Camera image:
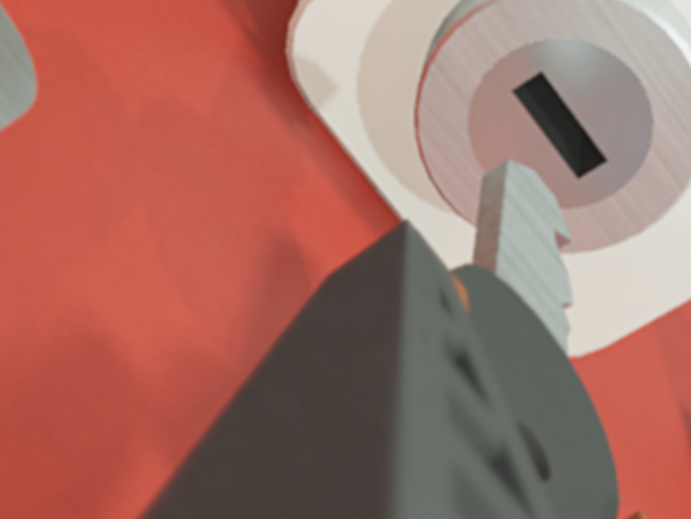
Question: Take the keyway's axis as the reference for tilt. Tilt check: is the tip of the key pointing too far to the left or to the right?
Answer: left
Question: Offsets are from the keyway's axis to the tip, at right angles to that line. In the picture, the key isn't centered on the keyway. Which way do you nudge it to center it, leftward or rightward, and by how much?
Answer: Rightward, 2 mm
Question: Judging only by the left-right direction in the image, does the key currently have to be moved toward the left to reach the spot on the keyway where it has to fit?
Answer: No
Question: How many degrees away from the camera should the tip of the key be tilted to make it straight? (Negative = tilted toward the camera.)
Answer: 2°
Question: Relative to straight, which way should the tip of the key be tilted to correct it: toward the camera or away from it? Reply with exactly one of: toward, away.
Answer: away
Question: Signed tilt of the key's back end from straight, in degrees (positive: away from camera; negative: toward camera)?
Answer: +2°
